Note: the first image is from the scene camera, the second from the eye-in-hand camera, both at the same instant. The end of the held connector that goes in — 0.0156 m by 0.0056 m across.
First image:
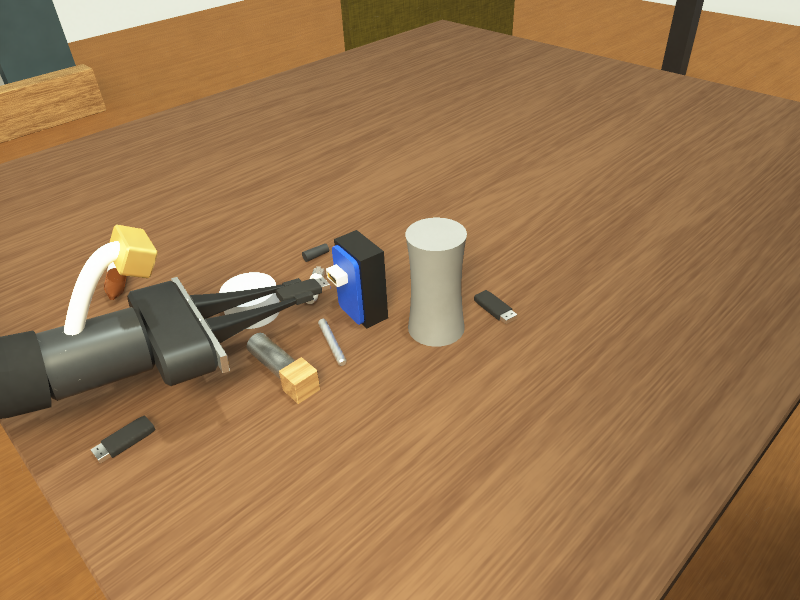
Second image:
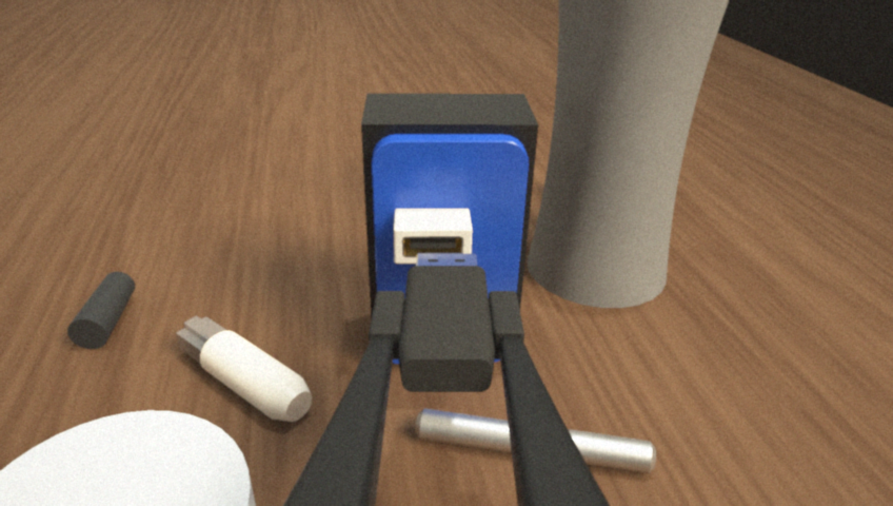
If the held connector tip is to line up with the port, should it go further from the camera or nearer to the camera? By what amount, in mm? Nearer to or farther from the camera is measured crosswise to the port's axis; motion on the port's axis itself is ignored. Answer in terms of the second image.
0 mm

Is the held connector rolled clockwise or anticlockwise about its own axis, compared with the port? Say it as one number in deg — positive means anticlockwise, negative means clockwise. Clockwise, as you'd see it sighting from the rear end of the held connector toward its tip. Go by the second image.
1.0

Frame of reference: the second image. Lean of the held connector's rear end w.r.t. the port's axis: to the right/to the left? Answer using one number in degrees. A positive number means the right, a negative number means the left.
-2.2

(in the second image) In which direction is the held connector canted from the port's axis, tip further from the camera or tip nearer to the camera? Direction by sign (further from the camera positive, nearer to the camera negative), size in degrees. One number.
6.0
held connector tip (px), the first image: x=326, y=282
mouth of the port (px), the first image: x=331, y=278
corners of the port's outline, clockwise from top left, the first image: x=327, y=271, x=335, y=279, x=336, y=284, x=328, y=276
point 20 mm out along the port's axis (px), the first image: x=314, y=285
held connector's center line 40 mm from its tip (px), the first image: x=288, y=294
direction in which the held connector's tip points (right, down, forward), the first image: [0.84, -0.28, 0.46]
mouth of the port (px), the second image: x=432, y=246
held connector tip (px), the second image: x=446, y=262
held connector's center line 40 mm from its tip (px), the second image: x=446, y=348
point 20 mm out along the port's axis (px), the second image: x=434, y=288
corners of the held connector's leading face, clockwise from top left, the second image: x=416, y=253, x=476, y=253, x=475, y=271, x=417, y=271
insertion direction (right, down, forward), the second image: [-0.04, -0.52, 0.85]
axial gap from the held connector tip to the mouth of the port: 8 mm
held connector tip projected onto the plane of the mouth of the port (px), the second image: x=445, y=247
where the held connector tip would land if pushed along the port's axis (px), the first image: x=333, y=279
